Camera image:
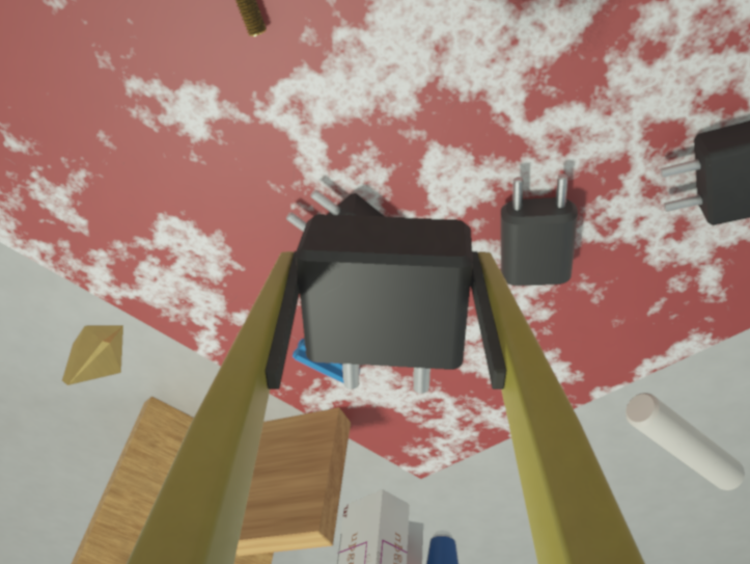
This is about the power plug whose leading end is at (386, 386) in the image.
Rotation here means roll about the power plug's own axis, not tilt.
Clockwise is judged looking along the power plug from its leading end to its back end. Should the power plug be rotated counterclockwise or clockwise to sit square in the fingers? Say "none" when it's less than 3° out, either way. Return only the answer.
Clockwise

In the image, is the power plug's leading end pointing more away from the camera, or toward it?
Away

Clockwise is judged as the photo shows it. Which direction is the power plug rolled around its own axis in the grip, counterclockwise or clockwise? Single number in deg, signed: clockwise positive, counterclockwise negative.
5

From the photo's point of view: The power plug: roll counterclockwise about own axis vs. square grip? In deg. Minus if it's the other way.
-5
